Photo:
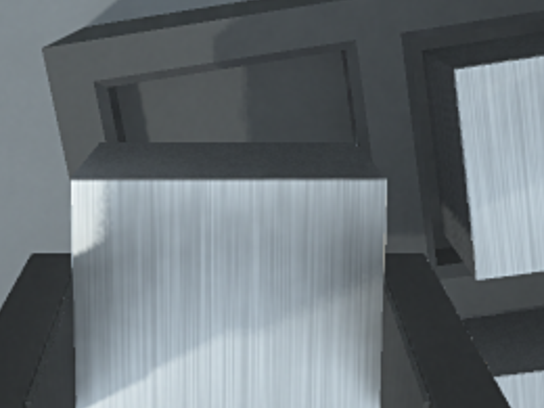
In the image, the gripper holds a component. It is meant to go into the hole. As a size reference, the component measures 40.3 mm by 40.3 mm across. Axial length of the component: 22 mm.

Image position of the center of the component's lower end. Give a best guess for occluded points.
[227, 264]
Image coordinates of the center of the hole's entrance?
[244, 186]
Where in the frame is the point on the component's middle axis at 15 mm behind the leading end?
[228, 307]
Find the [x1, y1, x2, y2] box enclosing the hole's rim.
[105, 51, 378, 311]
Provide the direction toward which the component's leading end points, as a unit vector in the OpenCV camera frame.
[-0.01, -0.10, 0.99]
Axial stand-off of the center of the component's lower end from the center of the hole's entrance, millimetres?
27 mm
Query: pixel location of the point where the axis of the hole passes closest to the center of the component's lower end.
[244, 245]
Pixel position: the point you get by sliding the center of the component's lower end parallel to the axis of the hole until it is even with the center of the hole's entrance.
[230, 201]
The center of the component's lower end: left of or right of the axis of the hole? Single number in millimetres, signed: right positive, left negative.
-3
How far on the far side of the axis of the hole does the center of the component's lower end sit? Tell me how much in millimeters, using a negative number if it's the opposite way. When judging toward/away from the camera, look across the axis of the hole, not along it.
+3
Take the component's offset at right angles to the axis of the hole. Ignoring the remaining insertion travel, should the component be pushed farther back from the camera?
No.
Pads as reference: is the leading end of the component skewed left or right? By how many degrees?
0 deg
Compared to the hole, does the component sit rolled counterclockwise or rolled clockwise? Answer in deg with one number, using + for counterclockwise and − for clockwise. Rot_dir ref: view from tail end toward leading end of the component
-9
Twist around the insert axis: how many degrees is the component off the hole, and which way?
9°, clockwise
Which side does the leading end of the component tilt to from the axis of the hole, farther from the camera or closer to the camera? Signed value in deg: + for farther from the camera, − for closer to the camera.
+4
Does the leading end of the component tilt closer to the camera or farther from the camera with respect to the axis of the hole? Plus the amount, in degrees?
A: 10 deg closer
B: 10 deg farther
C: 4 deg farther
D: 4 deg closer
C
